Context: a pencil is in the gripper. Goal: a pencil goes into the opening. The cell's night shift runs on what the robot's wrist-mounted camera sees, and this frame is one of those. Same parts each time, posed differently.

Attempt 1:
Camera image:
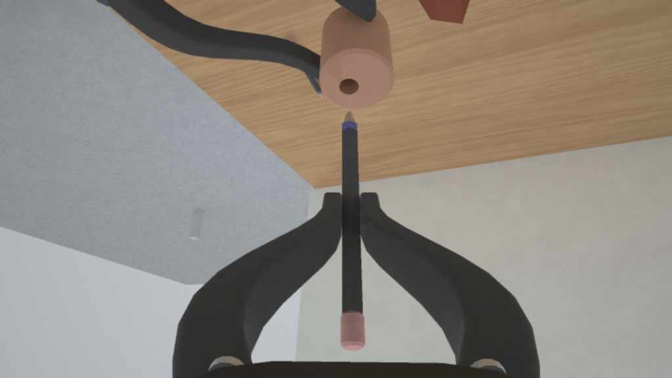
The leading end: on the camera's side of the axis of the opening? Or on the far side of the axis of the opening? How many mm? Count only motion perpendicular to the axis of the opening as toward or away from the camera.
Far side, 4 mm

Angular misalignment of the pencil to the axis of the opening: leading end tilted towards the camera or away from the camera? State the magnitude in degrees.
Towards, 1.1 deg
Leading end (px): x=349, y=109

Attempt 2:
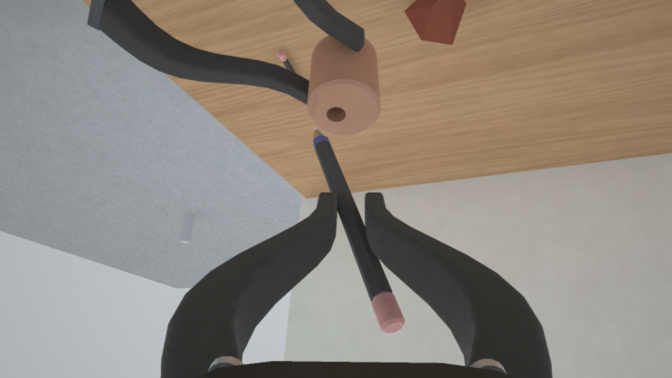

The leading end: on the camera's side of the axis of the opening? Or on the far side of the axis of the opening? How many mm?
Far side, 5 mm

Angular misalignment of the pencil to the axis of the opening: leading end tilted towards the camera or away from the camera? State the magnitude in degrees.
Away, 10.1 deg
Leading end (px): x=315, y=128

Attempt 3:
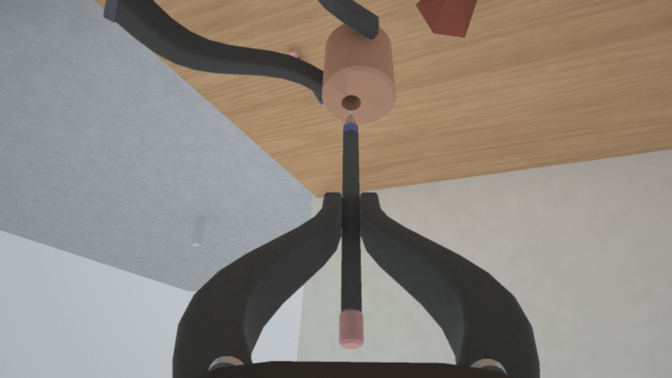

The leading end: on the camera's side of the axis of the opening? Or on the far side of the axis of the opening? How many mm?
0 mm

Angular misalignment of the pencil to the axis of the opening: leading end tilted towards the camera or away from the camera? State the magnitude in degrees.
Towards, 0.2 deg
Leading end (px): x=350, y=111

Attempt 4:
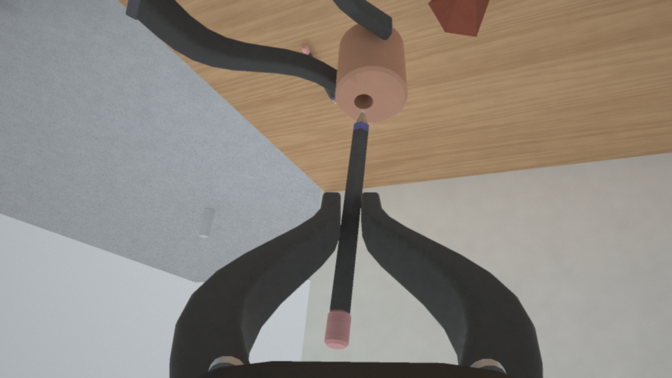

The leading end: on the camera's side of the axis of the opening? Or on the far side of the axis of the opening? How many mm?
Camera's side, 5 mm

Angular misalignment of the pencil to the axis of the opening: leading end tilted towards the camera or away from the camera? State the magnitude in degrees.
Towards, 0.8 deg
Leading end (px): x=363, y=110

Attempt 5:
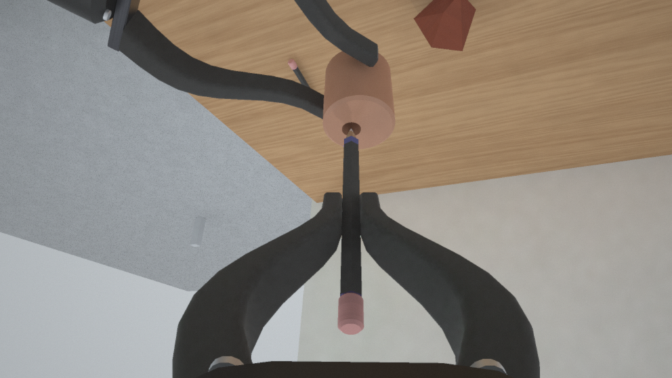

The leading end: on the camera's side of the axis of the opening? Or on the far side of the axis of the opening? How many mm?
0 mm

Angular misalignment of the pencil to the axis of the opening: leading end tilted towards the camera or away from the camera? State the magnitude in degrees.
Away, 11.4 deg
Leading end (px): x=351, y=129

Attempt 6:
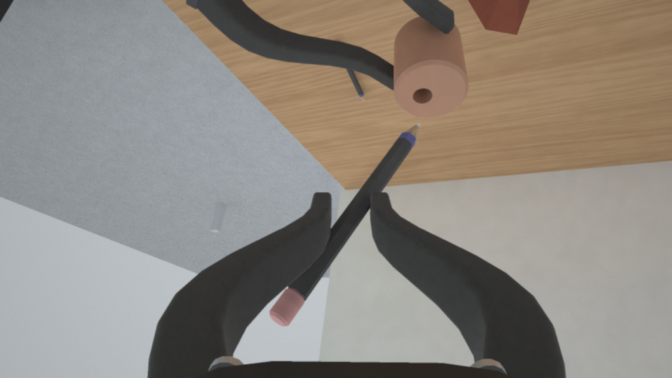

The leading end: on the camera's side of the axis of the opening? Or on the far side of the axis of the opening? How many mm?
Camera's side, 1 mm

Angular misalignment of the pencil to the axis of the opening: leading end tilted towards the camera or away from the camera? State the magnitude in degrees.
Away, 6.3 deg
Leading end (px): x=419, y=123

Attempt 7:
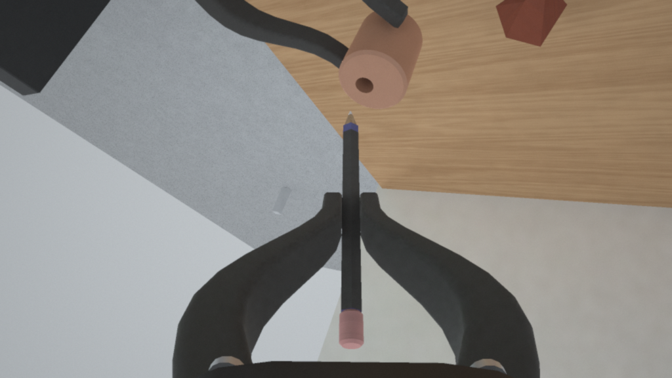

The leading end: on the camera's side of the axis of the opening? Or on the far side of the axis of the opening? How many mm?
Camera's side, 1 mm

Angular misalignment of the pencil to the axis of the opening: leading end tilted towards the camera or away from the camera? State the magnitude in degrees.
Away, 6.1 deg
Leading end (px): x=350, y=111

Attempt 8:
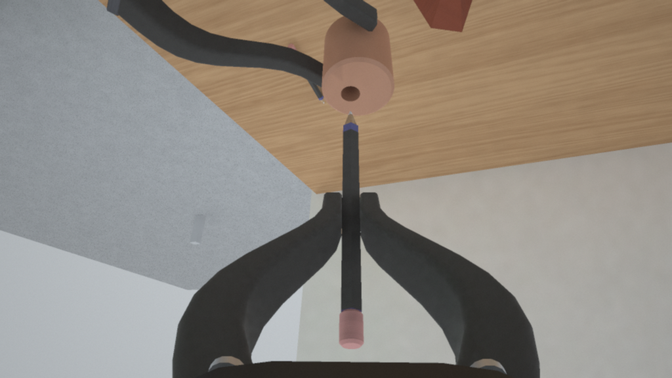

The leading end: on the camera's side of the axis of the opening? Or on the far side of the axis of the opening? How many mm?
0 mm

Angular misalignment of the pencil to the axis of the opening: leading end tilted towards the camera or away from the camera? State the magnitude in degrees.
0.0 deg
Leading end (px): x=350, y=111
